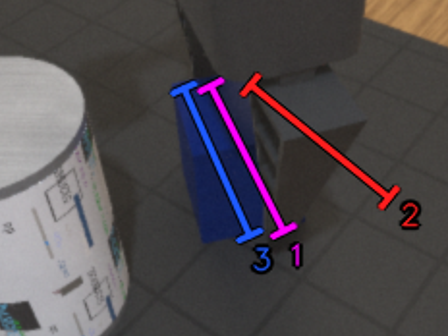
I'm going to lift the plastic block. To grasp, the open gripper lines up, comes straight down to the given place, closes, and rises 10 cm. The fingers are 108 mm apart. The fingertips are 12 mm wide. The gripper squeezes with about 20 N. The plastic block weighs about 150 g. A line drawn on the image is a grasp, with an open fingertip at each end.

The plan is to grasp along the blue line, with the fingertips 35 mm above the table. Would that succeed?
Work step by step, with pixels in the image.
Open fingertips: [183, 88] and [249, 235]
Way in: clear.
The fingers overlap it by 26 mm from their tips.
Width at the pads: 52 mm
Once gripped, the pads press on it about 5° from head-on.
Weight: about 150 g
Center of mass: [239, 154], 13 mm horizontally from the middle of where it's gripped
The pads can hold that.
Answer: Yes
